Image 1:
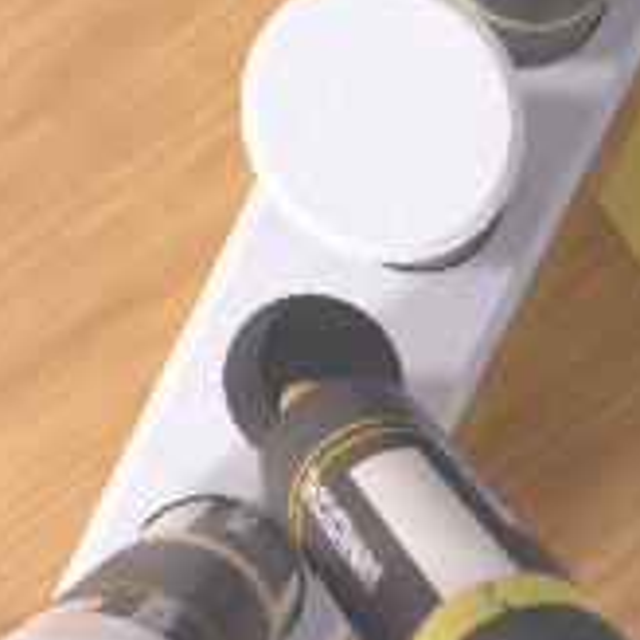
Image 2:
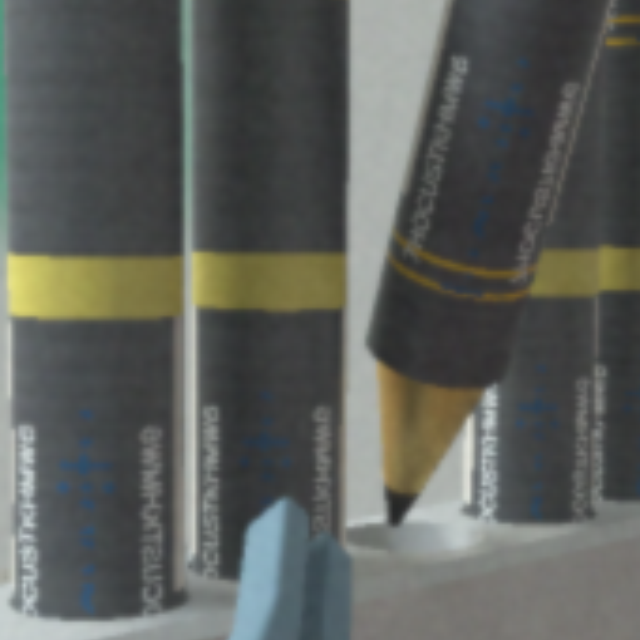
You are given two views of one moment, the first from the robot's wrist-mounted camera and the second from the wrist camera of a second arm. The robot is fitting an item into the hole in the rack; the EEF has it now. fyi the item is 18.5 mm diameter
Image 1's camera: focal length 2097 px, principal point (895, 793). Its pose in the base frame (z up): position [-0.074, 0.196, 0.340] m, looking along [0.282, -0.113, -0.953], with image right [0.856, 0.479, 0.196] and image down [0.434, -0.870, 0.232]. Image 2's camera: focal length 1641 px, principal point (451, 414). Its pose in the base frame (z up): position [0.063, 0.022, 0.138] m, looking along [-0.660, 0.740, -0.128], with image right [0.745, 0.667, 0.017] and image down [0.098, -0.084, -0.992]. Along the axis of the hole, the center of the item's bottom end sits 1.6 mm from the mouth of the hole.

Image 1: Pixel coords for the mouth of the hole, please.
(314, 384)

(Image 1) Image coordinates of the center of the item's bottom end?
(292, 387)

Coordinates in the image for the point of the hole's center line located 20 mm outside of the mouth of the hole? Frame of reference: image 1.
(301, 393)

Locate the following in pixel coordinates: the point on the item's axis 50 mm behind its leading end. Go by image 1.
(421, 558)

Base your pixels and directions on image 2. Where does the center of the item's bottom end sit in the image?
(393, 523)

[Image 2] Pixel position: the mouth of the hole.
(410, 535)

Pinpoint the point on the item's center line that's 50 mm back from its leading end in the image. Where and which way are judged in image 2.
(484, 172)

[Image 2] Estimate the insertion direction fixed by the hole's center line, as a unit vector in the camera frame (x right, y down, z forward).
[-0.02, 0.99, 0.13]

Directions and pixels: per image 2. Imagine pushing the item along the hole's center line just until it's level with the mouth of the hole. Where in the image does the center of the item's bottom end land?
(393, 535)

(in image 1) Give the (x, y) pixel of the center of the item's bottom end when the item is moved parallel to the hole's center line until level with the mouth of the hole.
(294, 387)

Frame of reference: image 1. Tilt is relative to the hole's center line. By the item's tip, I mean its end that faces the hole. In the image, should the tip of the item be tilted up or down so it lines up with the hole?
down

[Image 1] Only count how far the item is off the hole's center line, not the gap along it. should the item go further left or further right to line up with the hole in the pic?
further right

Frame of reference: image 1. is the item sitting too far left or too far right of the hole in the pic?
too far left

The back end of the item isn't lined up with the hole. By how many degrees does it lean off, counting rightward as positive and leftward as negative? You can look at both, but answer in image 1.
+16.4°

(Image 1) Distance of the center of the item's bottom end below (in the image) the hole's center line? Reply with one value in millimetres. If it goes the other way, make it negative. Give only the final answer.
0.3

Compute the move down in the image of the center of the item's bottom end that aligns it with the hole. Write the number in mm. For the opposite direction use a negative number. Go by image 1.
-0.3

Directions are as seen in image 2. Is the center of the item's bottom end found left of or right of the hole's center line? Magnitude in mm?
Left, 2.2 mm

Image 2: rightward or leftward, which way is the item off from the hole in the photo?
leftward
